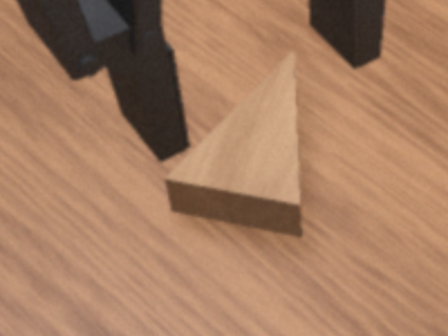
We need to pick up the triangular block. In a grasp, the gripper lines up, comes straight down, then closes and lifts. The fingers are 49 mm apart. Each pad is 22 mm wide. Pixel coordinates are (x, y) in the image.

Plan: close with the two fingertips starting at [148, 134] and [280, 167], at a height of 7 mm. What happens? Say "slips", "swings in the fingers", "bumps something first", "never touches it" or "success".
bumps something first
